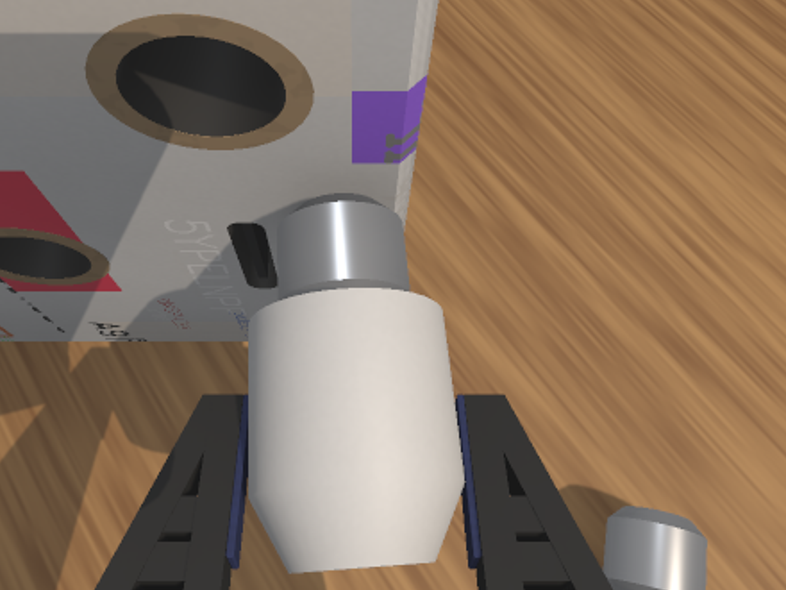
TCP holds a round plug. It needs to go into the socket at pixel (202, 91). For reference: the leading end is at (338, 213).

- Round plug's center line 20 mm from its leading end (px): (349, 374)
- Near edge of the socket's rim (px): (196, 35)
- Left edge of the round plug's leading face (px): (295, 214)
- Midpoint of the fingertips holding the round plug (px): (353, 402)
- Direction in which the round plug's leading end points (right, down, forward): [-0.07, -0.89, 0.46]
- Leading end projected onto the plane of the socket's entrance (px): (338, 203)
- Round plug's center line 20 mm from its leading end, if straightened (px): (337, 375)
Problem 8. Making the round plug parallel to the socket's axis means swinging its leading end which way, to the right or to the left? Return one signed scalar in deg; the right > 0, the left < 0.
4
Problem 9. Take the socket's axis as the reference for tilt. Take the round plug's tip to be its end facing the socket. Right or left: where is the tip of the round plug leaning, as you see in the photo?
left
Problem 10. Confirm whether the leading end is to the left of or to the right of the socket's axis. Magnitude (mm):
Right, 15.3 mm
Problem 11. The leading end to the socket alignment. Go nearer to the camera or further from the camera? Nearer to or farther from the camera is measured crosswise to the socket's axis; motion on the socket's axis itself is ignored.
Nearer
